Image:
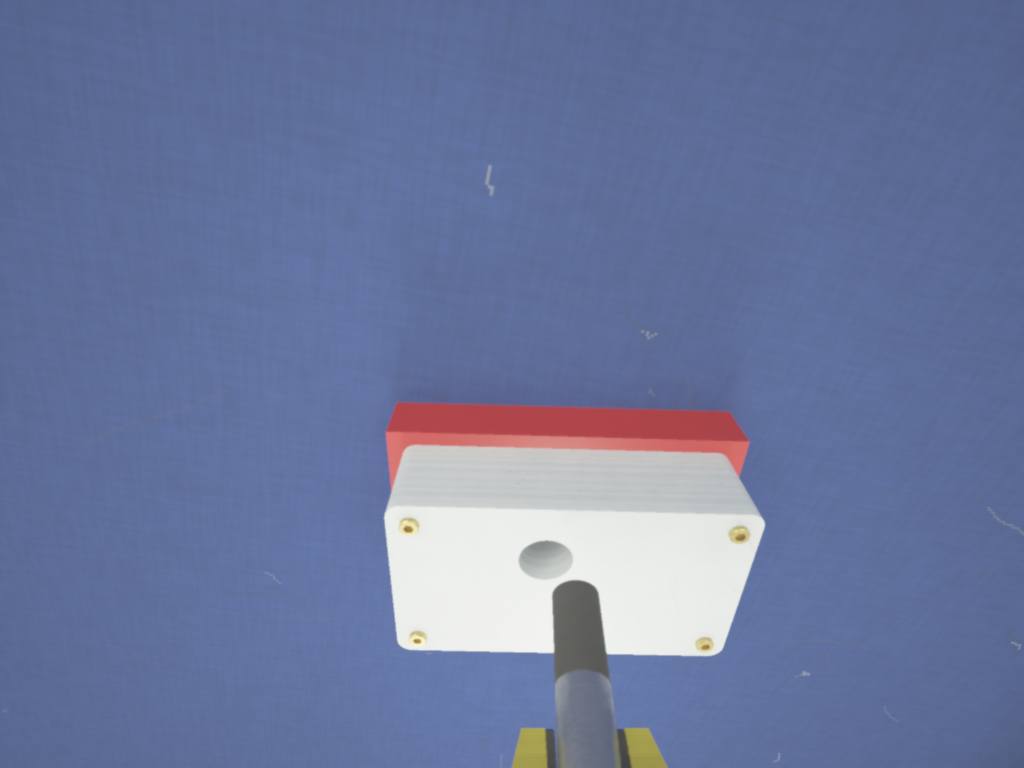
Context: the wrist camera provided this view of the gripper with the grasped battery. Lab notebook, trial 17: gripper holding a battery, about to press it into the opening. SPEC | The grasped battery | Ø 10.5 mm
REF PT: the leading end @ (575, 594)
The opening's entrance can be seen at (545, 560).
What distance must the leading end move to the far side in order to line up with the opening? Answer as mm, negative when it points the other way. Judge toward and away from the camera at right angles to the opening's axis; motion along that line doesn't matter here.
0.1
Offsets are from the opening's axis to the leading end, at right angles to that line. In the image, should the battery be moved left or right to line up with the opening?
Left
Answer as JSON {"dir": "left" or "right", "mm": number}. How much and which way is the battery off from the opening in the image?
{"dir": "right", "mm": 6.0}
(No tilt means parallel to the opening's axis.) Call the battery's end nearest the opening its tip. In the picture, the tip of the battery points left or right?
right
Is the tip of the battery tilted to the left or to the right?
The tip is tilted to the right.
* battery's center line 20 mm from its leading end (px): (582, 682)
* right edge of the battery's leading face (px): (598, 593)
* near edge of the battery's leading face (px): (574, 578)
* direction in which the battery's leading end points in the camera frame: [0.04, -0.48, 0.88]
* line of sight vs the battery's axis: 50.2°
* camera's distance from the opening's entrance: 13.6 cm
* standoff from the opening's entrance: 10.6 mm
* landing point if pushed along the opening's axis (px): (570, 558)
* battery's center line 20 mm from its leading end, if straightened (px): (586, 682)
